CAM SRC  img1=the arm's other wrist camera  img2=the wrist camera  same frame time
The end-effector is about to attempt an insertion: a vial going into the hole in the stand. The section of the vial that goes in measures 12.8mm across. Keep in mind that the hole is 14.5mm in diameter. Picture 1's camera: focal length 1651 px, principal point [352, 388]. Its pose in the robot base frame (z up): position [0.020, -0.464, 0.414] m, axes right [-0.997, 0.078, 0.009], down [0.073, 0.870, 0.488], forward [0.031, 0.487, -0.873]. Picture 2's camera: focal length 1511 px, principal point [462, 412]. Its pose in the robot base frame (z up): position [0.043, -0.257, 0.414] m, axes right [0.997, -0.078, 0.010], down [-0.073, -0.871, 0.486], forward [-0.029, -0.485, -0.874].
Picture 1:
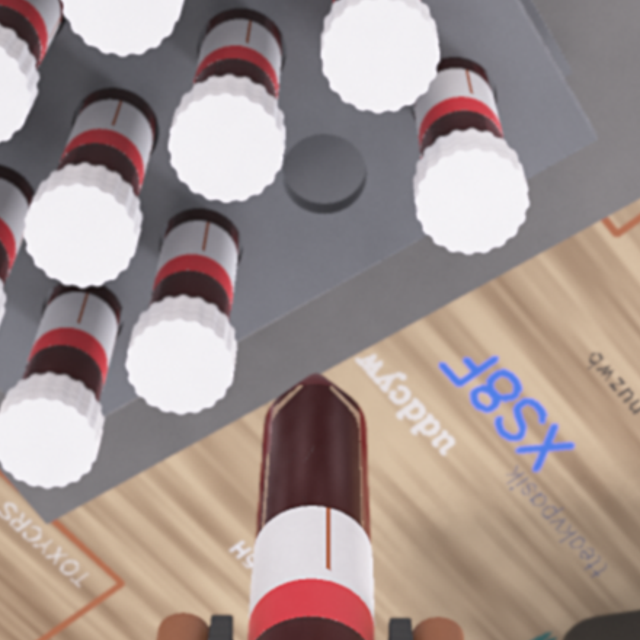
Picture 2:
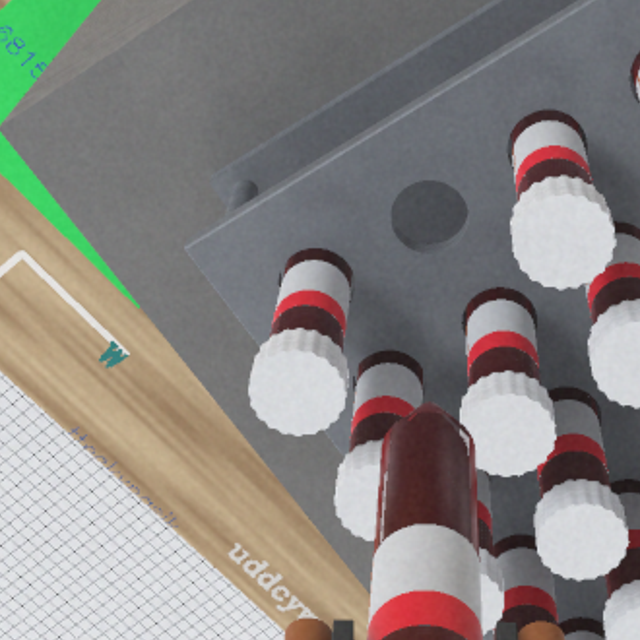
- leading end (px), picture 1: [316, 384]
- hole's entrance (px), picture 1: [324, 174]
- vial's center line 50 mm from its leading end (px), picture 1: [311, 618]
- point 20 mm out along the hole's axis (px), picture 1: [323, 221]
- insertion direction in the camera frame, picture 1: [-0.01, -0.49, 0.87]
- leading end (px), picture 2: [429, 411]
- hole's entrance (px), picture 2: [429, 217]
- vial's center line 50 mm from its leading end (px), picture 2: [425, 626]
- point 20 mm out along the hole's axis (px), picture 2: [428, 260]
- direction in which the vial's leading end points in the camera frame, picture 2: [-0.01, -0.49, 0.87]
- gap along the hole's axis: 73 mm
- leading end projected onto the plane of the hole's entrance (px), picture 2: [432, 218]
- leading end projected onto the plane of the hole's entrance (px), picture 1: [320, 173]

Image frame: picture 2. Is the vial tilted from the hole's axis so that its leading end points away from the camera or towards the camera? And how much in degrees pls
0°

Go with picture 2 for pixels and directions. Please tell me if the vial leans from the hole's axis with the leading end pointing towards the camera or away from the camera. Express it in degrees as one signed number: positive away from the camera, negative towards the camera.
0

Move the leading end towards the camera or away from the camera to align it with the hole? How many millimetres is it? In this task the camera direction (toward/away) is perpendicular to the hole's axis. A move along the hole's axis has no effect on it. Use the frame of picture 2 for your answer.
0 mm

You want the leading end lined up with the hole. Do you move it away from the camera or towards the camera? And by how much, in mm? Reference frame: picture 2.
0 mm
